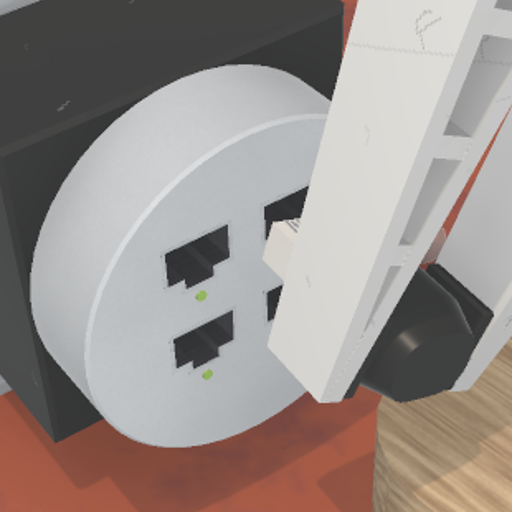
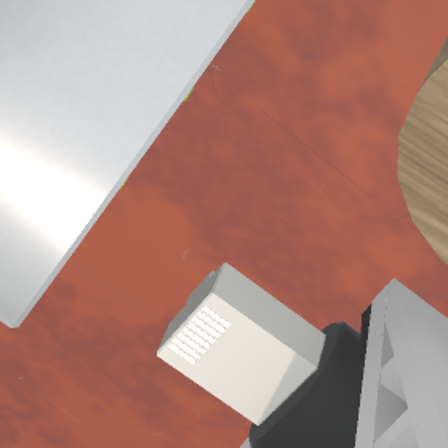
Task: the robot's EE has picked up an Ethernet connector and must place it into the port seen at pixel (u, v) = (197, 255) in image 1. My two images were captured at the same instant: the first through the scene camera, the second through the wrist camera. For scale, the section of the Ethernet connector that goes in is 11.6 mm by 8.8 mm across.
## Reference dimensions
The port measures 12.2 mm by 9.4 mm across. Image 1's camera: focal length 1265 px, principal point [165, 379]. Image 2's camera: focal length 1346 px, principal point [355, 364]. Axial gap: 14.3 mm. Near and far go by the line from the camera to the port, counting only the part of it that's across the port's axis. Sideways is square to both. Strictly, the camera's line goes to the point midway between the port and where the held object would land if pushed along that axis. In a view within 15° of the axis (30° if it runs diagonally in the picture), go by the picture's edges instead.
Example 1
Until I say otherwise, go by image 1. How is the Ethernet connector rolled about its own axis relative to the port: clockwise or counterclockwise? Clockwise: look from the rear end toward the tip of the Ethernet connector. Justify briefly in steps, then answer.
Across its tip, its midline runs from [289, 258] to [304, 210]
Matched to the port, that would run from [296, 256] to [297, 212]
So it's rolled about 17° clockwise
Answer: Clockwise

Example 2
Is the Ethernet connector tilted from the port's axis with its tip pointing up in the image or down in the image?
Up
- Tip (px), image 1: [296, 235]
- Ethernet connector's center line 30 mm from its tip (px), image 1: [418, 353]
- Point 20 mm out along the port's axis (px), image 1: [270, 323]
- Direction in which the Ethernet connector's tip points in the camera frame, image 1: [-0.50, -0.62, 0.61]
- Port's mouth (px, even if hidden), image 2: [90, 225]
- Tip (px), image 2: [189, 307]
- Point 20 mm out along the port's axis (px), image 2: [224, 320]
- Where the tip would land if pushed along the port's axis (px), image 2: [85, 234]
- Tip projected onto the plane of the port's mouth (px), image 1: [243, 190]

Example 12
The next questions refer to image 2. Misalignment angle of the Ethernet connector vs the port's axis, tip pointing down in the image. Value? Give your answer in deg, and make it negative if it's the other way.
0

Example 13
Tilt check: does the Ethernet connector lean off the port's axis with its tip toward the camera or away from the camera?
Toward

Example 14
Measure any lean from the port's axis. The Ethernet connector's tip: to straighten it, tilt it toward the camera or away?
Away, by 3°.
